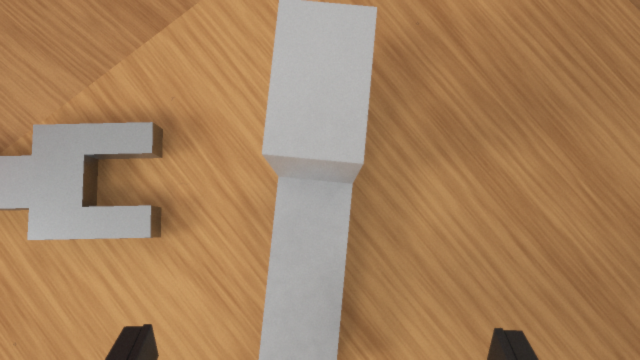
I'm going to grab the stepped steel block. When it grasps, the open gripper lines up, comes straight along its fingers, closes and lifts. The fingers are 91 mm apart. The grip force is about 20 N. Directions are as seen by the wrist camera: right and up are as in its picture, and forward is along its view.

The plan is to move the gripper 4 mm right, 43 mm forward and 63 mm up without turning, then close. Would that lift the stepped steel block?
Yes.

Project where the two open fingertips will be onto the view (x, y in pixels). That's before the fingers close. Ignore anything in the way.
[207, 127] and [459, 129]

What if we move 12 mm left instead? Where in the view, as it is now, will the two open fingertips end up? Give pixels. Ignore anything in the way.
[112, 339] and [445, 343]

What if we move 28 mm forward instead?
[185, 311] and [459, 314]
